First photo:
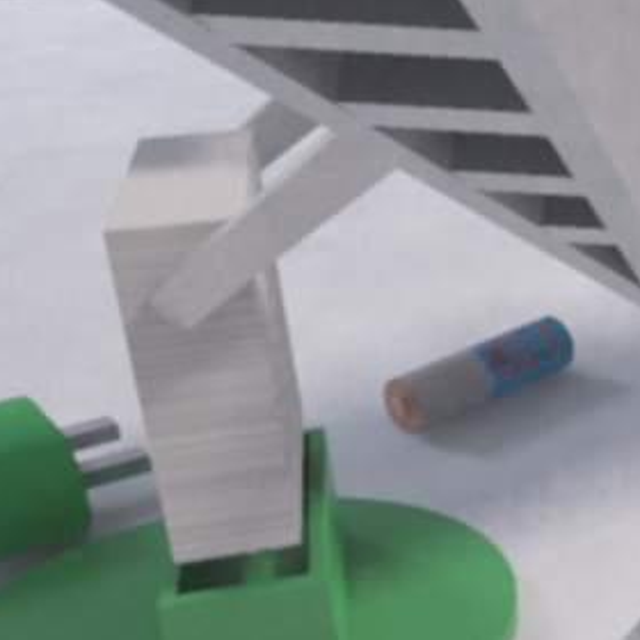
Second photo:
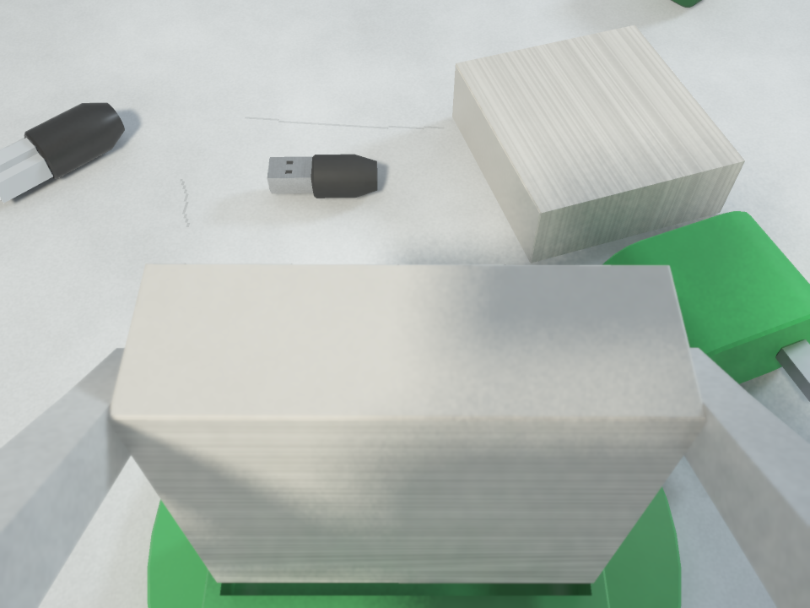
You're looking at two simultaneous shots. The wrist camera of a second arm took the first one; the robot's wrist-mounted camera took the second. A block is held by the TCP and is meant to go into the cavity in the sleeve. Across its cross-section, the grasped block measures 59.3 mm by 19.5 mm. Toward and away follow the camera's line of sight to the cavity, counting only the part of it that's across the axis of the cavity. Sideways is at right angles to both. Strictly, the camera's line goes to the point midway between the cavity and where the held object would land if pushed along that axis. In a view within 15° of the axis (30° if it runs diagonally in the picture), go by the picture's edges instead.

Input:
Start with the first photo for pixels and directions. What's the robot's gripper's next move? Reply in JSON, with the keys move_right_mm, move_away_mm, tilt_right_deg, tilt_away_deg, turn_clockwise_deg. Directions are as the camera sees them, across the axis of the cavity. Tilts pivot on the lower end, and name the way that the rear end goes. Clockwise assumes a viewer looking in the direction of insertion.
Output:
{"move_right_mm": -0.1, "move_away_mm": 0.1, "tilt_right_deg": 0, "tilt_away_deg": 0, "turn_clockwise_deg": 0}
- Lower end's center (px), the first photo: (245, 481)
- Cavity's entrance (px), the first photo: (249, 506)
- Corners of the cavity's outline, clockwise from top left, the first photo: (197, 448), (310, 432), (309, 573), (175, 595)
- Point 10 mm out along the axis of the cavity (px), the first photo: (239, 456)
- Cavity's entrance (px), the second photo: (405, 532)
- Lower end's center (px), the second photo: (405, 522)
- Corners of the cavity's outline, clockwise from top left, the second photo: (235, 474), (576, 474), (592, 595), (219, 595)
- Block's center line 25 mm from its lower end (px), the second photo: (406, 460)
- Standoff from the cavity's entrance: 5.0 mm
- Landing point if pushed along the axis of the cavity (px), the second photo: (405, 533)
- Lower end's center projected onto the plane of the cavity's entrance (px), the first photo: (250, 506)
